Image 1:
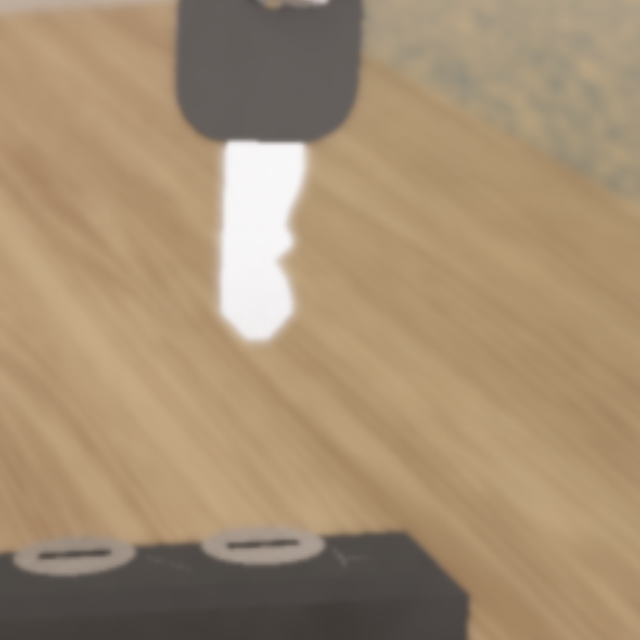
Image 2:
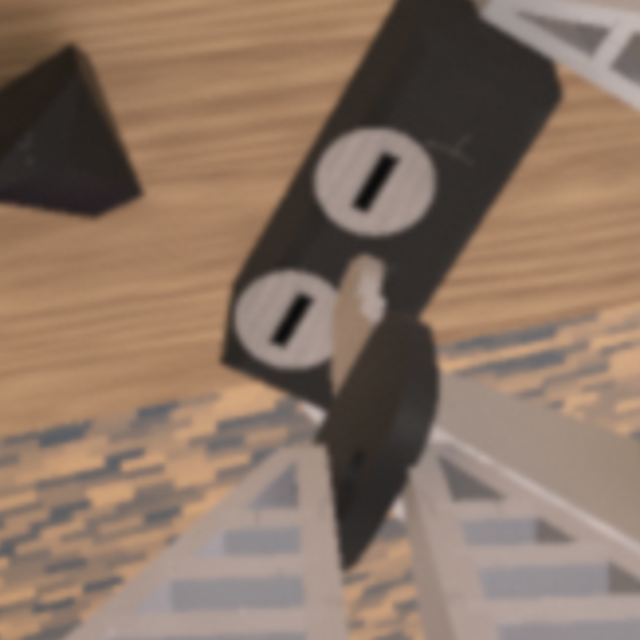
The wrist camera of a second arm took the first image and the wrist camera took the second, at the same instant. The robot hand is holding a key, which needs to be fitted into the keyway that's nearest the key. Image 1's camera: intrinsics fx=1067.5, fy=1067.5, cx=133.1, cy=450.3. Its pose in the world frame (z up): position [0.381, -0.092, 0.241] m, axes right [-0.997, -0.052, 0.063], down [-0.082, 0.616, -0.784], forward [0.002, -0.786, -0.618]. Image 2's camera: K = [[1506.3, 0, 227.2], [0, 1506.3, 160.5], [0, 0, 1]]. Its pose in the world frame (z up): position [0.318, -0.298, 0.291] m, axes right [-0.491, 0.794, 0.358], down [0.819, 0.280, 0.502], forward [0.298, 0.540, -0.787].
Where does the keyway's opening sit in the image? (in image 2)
(374,182)

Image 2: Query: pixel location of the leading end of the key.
(356,274)

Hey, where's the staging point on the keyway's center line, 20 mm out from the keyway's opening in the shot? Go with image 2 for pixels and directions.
(376,263)

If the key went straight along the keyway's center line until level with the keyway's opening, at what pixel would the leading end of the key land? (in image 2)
(357,174)

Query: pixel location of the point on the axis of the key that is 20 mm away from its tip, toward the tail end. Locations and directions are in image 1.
(262,156)

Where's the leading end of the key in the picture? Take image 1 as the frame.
(255,336)

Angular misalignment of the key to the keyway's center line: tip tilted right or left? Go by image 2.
Left

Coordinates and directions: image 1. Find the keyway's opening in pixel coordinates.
(262,544)

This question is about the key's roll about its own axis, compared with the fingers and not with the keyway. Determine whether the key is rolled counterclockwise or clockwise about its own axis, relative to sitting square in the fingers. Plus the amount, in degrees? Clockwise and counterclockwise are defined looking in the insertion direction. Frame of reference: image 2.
28° clockwise

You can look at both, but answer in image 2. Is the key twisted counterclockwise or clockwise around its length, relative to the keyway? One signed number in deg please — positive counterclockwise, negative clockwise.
2

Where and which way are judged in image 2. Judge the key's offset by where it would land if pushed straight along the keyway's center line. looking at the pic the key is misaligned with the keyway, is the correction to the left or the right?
to the right

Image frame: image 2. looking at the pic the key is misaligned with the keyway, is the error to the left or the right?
to the left

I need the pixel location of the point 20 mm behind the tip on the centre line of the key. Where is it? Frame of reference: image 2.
(363,371)

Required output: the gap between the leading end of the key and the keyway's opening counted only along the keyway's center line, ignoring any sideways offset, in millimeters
24.3

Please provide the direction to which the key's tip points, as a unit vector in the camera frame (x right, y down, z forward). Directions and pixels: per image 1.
[-0.02, 0.98, 0.22]

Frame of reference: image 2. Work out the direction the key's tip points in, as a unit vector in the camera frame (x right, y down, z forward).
[0.05, -0.38, 0.92]

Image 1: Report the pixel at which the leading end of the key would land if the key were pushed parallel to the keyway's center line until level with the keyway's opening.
(259,538)

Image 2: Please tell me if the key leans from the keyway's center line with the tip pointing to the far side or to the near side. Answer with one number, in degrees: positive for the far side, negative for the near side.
3

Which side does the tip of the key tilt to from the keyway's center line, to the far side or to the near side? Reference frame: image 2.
Far side

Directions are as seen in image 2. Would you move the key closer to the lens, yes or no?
No

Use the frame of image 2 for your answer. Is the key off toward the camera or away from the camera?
toward the camera

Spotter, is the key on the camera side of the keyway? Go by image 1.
No

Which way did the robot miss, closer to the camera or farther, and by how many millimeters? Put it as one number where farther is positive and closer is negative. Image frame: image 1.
+2.3 mm
